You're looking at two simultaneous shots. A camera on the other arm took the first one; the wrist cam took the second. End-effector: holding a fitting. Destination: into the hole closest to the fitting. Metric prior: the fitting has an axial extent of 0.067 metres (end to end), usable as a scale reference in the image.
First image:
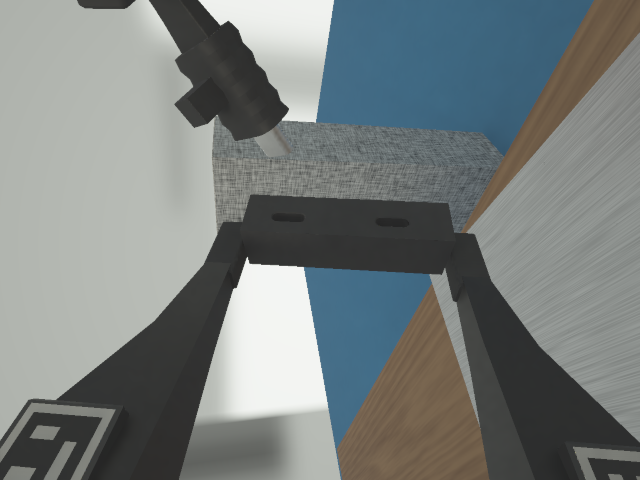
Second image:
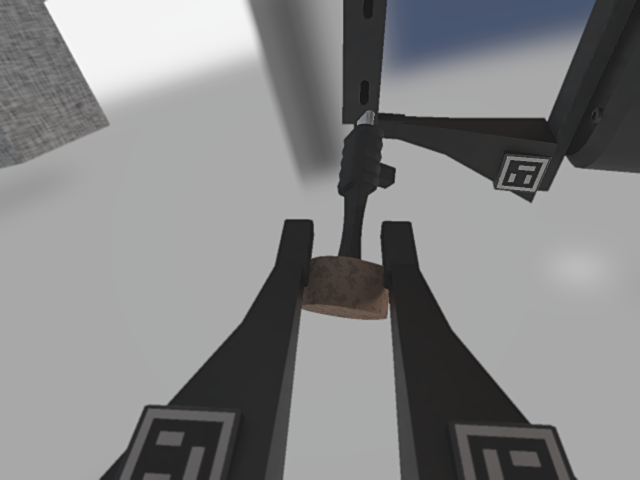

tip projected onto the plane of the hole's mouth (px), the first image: (288,216)
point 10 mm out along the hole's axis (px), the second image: (364,103)
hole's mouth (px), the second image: (364,93)
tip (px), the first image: (280,152)
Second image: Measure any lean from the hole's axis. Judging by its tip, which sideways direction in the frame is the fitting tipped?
Right
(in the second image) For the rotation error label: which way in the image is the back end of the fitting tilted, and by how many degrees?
Left, 8°
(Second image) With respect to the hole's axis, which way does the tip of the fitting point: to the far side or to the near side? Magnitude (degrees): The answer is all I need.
29° to the near side
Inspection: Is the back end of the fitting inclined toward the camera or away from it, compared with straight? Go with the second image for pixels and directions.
The back end is inclined 29° away from the camera.
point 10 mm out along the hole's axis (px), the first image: (285,190)
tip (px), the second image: (365,117)
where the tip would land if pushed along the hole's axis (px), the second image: (364,92)
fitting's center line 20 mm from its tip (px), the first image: (226,76)
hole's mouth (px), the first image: (288,216)
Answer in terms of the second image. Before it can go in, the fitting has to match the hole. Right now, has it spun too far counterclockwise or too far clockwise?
clockwise
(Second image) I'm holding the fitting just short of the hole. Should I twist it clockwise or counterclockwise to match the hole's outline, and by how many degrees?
Counterclockwise, 28 degrees.
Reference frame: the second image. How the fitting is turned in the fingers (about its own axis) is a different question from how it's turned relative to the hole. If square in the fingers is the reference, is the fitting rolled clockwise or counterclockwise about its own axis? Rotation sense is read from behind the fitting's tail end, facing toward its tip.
clockwise
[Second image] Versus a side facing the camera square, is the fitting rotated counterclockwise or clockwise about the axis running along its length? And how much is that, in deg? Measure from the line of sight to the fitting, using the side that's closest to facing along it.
25° clockwise
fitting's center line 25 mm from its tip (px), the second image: (357,182)
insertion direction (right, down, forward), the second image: [0.06, -0.68, 0.73]
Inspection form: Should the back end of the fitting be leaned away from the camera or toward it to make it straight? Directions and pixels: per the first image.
The back end should be leaned 13° toward the camera.
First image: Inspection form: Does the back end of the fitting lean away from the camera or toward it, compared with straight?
The back end leans 13° away from the camera.
